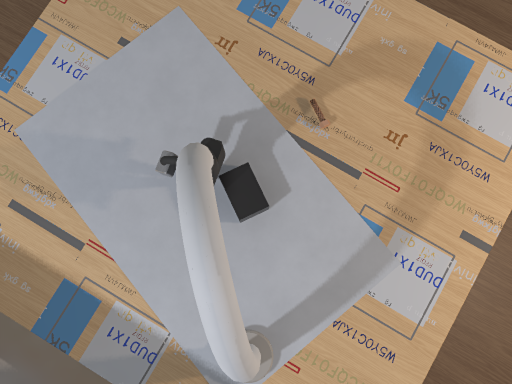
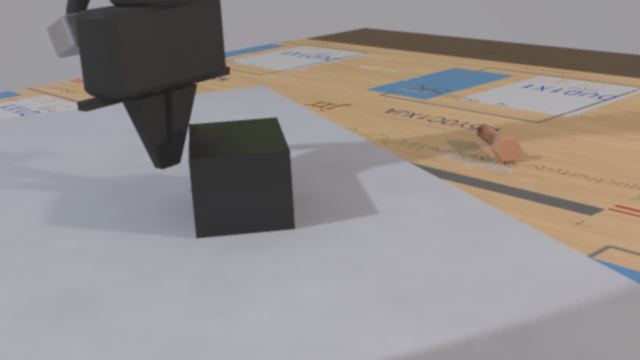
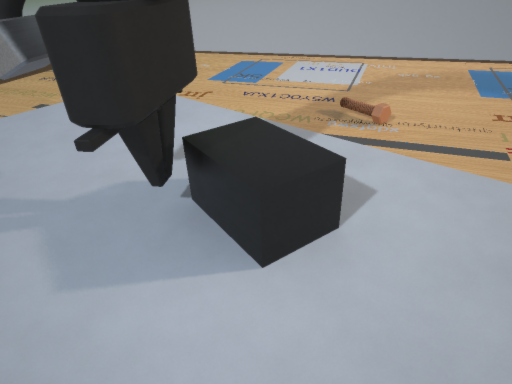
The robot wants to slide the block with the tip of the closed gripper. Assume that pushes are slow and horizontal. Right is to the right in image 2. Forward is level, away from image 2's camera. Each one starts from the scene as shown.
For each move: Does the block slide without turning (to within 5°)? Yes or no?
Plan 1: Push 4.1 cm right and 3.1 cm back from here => No
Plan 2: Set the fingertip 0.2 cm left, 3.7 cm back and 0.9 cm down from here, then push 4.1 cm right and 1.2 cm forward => No
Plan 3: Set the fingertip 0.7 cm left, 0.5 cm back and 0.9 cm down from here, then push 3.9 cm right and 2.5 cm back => No
